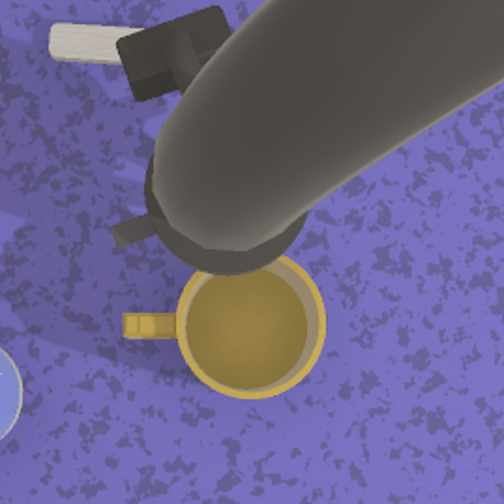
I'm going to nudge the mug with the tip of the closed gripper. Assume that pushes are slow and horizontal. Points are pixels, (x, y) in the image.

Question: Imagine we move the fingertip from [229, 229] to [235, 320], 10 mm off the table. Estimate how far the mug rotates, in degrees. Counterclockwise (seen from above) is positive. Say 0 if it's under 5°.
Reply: 0
